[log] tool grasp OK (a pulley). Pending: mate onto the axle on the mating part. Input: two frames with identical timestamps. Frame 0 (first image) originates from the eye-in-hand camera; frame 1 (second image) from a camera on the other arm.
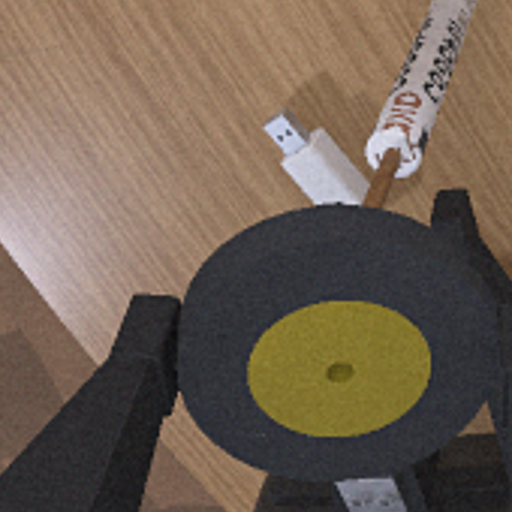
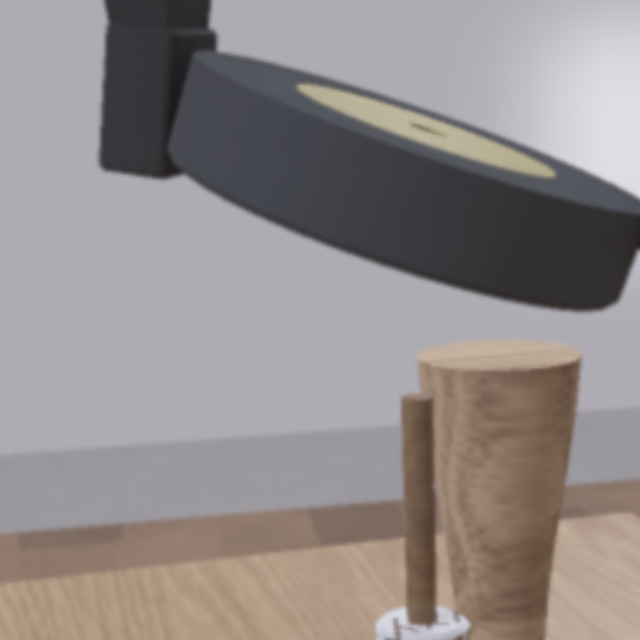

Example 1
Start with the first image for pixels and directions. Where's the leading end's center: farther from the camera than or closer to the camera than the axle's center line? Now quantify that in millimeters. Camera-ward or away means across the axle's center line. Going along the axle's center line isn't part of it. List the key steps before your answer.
The first image: leading end at (333, 330), axle at (361, 232)
The second image: leading end at (395, 227), axle at (417, 396)
Let g be the gap along the axis, d the offset away from the first image's camera, and s the offset to the right in the first image
s ≈ 1.6 mm
In the first image it looks 15.8 mm out along the axis: 0.61 g + 0.79 d - 0.01 s = 15.8
In the second image it looks 16.9 mm out along the axis: 0.98 g - 0.18 d - 0.11 s = 16.9
Solving: g = 18.5 mm, d = 5.8 mm
=> farther, 5.8 mm
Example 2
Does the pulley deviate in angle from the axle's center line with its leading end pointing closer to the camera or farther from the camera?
farther
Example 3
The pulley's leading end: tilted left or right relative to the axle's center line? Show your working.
Leading end at (333, 330)
10 mm back along its center line: (340, 372)
If it were straight, that would be at (316, 373)
The difference has a component of 21.7 px right
At about 6.95 px/mm, that's 21.7 / 6.95 = 3.1 mm
Its rear end leans asin(3.1 / 10) = 18° that way, so its leading end points left
=> left
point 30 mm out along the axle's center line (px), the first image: (313, 350)
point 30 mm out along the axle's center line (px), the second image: (410, 106)
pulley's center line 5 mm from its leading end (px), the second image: (411, 178)
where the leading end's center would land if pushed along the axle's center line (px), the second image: (400, 408)
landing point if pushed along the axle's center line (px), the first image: (360, 261)
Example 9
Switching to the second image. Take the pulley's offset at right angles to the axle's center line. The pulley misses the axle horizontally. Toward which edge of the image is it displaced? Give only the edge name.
left
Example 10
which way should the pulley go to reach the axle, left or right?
right
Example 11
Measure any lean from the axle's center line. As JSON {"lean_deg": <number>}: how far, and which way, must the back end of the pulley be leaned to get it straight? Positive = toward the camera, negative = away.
{"lean_deg": -3}
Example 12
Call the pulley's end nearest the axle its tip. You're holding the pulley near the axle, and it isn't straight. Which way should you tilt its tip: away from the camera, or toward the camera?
toward
